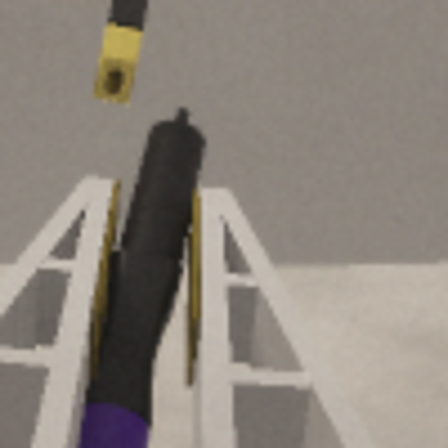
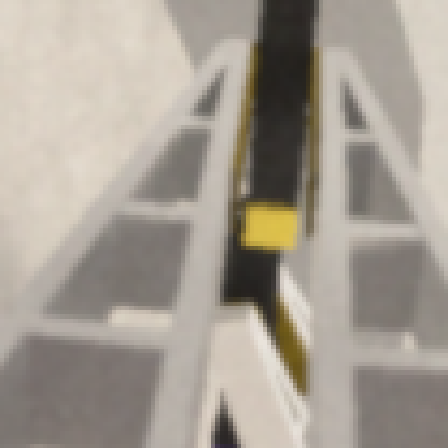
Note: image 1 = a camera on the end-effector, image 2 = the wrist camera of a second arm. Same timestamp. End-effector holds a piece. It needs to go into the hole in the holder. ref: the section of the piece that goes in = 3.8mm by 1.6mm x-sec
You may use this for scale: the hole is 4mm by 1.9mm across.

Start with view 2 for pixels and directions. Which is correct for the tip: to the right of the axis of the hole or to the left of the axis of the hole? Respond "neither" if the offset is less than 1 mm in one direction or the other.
Left
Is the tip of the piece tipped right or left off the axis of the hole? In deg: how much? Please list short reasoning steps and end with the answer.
Tip at [253, 198]
50 mm back along its center line: [241, 435]
If it were straight, that would be at [237, 420]
The difference has a component of 5.3 px right
At about 6.12 px/mm, that's 5.3 / 6.12 = 0.9 mm
Its rear end leans asin(0.9 / 50) = 1° that way, so its tip points left
Answer: 1° left
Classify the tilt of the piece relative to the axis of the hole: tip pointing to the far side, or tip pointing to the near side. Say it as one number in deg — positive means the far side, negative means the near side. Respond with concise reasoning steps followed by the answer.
Tip at [253, 198]
50 mm back along its center line: [241, 435]
If it were straight, that would be at [237, 420]
The difference has a component of 15.6 px to the near side
At about 4.64 px/mm, that's 15.6 / 4.64 = 3.4 mm
Its rear end leans asin(3.4 / 50) = 4° that way, so its tip points to the far side
Answer: +4
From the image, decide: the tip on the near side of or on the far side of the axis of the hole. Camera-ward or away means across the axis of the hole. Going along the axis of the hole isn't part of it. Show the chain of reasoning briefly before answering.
View 2: tip at [253, 198], hole at [269, 237]
View 1: tip at [181, 119], hole at [114, 82]
Let g be the gap along the axis, d the offset away from view 2's camera, and s the offset to the right in view 2
s ≈ -2.6 mm
In view 2 it looks -5.3 mm out along the axis: 0.73 g - 0.68 d - 0.01 s = -5.3
In view 1 it looks 9.0 mm across the axis (right is positive): 1.0 d + 0.02 s = 9.0
Solving: g = 1.1 mm, d = 9.1 mm
Answer: Far side
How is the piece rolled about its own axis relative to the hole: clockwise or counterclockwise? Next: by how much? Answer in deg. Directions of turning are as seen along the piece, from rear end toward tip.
Can't tell exactly from this view: probably between 24° clockwise and 11° counterclockwise. A closer look or another angle would help.
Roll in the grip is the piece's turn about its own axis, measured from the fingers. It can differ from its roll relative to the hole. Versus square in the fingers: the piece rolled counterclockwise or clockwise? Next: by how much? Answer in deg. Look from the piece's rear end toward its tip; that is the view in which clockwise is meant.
Hard to tell from this view: somewhere between 18° clockwise and 18° counterclockwise. A closer look or another angle would help.
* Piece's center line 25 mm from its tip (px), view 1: [149, 258]
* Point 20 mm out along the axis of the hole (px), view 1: [92, 192]
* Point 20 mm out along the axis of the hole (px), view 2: [261, 337]
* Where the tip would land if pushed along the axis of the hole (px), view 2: [254, 192]
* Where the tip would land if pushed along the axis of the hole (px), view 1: [182, 113]
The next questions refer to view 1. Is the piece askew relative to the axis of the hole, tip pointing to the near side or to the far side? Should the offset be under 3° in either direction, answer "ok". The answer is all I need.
ok
